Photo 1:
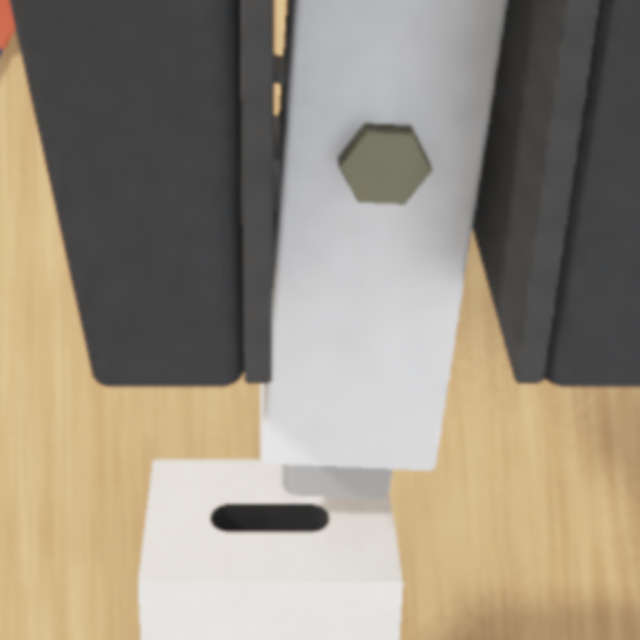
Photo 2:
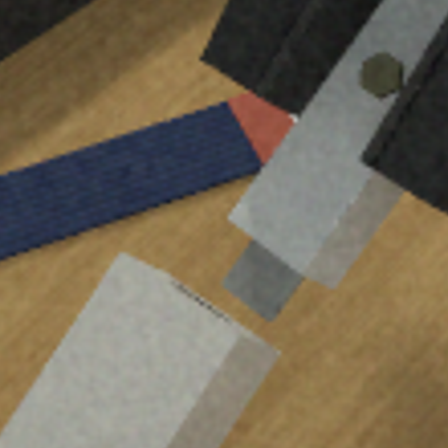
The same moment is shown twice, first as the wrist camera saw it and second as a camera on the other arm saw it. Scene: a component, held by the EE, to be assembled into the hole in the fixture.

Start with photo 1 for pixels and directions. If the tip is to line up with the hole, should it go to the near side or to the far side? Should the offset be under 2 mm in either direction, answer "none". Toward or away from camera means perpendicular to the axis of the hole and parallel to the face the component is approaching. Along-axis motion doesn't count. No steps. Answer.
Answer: none
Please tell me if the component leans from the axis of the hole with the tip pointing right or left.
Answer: left
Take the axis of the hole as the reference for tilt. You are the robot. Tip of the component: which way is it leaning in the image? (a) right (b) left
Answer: b
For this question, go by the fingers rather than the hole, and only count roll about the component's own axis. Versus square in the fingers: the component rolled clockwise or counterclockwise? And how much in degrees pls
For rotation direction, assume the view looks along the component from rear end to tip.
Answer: 0°
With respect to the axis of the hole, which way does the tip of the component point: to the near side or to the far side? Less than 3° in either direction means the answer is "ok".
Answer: ok
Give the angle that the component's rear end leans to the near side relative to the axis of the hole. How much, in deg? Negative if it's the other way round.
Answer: 1
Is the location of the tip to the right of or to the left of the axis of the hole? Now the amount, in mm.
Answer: 3.8 mm right
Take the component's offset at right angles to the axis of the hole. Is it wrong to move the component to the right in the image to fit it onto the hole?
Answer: Yes
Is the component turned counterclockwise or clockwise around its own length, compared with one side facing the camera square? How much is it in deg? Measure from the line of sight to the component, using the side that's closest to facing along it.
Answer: 8° counterclockwise
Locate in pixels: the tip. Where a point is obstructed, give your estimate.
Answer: [335, 487]
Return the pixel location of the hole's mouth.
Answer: [269, 517]
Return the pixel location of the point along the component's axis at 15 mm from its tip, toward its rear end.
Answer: [358, 270]
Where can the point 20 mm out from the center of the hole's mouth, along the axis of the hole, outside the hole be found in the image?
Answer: [271, 221]
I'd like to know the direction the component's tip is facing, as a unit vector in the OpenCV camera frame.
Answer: [-0.06, 0.90, 0.42]
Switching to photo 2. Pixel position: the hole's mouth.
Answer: [201, 302]
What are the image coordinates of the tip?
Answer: [246, 303]
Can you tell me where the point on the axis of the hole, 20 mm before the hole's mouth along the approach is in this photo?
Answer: [321, 121]
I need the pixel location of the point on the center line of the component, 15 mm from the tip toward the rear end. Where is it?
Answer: [341, 169]
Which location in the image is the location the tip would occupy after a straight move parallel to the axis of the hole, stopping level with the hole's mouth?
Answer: [232, 324]
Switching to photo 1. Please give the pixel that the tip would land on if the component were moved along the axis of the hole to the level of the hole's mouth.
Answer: [334, 517]
